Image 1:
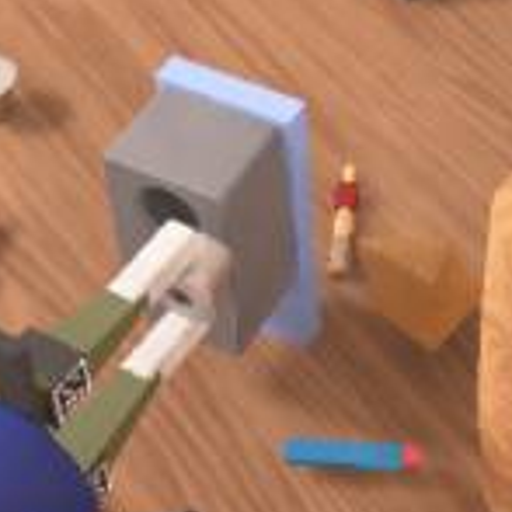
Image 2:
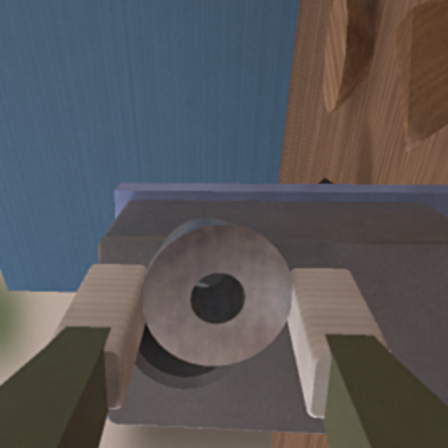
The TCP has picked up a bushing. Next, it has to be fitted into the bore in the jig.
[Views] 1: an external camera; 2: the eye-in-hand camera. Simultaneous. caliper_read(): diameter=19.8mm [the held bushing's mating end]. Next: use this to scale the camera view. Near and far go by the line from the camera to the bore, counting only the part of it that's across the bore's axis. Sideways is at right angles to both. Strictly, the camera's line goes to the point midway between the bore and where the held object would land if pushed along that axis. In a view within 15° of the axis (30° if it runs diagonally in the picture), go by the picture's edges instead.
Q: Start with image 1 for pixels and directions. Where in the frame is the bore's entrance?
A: [168, 217]

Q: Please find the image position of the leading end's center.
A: [210, 252]

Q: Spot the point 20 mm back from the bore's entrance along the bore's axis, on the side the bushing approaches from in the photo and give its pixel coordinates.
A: [135, 257]

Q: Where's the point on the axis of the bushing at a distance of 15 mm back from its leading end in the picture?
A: [186, 287]

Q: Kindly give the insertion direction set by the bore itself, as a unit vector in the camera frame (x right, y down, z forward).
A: [0.49, -0.63, 0.61]

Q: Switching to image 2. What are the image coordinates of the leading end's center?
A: [205, 264]

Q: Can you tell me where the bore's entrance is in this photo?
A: [183, 336]

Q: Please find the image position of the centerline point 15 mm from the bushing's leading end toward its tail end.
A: [214, 290]

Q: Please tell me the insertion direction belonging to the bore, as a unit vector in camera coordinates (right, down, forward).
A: [0.10, -0.37, 0.93]

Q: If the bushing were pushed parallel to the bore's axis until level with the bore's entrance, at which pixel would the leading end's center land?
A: [205, 259]

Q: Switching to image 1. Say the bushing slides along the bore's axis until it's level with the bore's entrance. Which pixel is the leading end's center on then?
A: [216, 245]

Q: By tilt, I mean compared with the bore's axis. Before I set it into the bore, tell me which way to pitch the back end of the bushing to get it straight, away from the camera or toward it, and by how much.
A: Toward the camera by 7°

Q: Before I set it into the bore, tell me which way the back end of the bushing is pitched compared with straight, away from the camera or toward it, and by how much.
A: Away from the camera by 7°

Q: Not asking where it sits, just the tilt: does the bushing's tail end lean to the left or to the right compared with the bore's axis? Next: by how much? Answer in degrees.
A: Right, 4°

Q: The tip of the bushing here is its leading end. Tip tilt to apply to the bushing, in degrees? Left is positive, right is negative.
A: -4°
